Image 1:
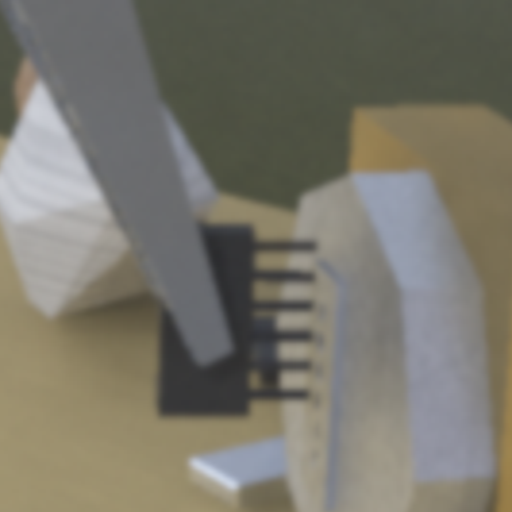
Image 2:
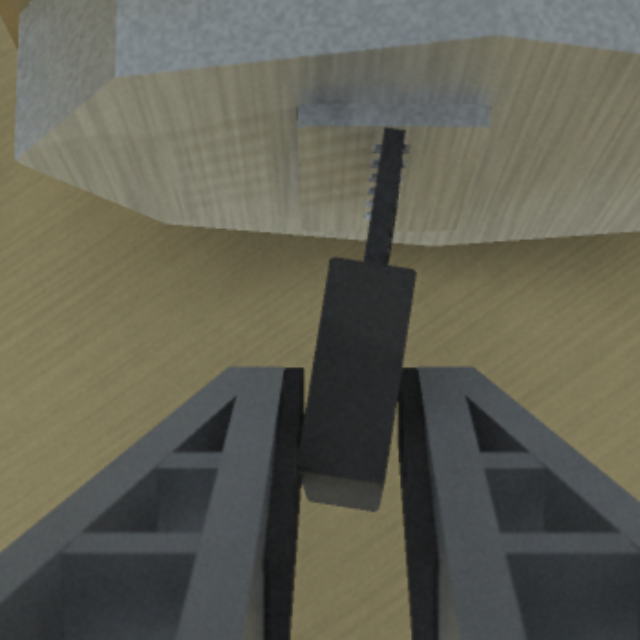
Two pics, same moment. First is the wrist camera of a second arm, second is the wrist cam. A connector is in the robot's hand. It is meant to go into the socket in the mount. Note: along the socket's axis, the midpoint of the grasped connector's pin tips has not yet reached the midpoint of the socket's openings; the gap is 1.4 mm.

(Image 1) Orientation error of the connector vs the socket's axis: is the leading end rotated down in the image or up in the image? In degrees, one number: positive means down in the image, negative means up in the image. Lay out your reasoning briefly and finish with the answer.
Leading end at (313, 321)
20 mm back along its center line: (191, 320)
If it were straight, that would be at (194, 326)
The difference has a component of 6.3 px up in the image
At about 6.19 px/mm, that's 6.3 / 6.19 = 1.0 mm
Its tail end leans asin(1.0 / 20) = 3° that way, so its leading end points down in the image
Answer: 3

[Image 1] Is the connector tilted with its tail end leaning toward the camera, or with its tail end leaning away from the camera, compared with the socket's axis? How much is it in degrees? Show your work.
If it were straight, the connector would be seen about 73° from end-on
It's seen about 82° from end-on
Its tail end leans 82 - 73 = 9° away from the camera, so its leading end points toward the camera
Answer: away, 9 degrees

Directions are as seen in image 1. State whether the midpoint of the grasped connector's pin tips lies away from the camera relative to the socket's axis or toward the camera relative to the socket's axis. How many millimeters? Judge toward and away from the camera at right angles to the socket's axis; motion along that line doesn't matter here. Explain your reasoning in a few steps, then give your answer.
Image 1: leading end at (313, 321), socket at (317, 385)
Image 2: leading end at (391, 171), socket at (385, 184)
Let g be the gap along the axis, d the offset away from image 1's camera, and s the offset downward in image 1
s ≈ -10.6 mm
In image 1 it looks 0.2 mm out along the axis: 0.96 g + 0.29 d = 0.2
In image 2 it looks 0.5 mm across the axis (right is positive): -0.95 d + 0.31 s = 0.5
Solving: g = 1.4 mm, d = -4.0 mm
Answer: toward, 4.0 mm

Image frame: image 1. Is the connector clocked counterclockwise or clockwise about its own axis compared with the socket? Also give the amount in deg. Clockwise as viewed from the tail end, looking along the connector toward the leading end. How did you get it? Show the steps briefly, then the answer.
Across its leading end, its midline runs from (309, 398) to (316, 241)
Matched to the socket, that would run from (309, 398) to (317, 242)
So it's rolled about 1° counterclockwise
Answer: counterclockwise, 1 degree
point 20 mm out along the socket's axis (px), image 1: (200, 392)
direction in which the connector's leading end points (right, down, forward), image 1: [1.00, 0.00, 0.10]
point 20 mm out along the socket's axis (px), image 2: (386, 425)
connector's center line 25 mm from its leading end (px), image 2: (341, 492)
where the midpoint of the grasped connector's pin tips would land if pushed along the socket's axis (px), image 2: (391, 153)
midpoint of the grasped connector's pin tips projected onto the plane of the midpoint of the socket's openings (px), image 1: (321, 320)

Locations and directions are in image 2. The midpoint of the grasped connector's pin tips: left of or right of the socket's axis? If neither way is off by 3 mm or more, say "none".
none
